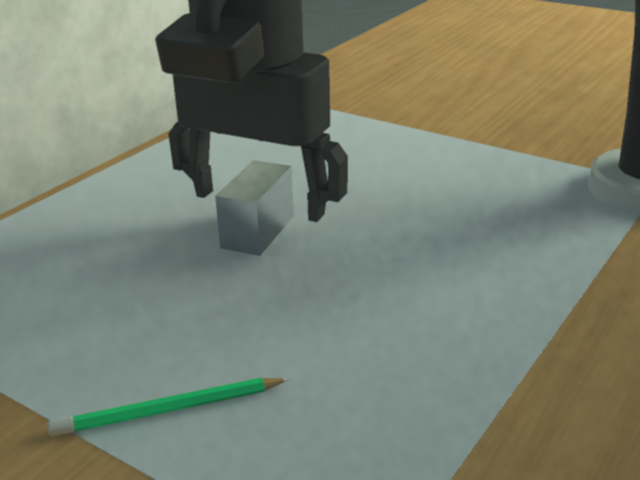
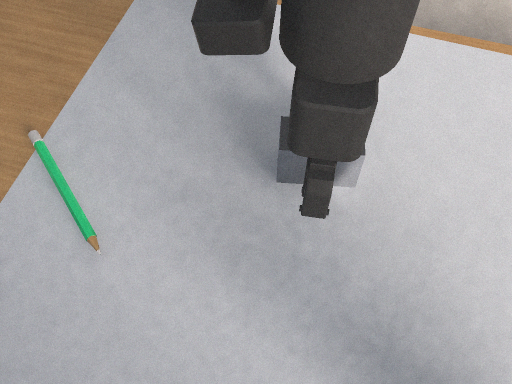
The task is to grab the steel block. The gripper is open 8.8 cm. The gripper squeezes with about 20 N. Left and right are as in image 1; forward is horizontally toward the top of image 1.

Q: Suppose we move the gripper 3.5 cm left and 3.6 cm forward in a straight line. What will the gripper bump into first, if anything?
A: The steel block
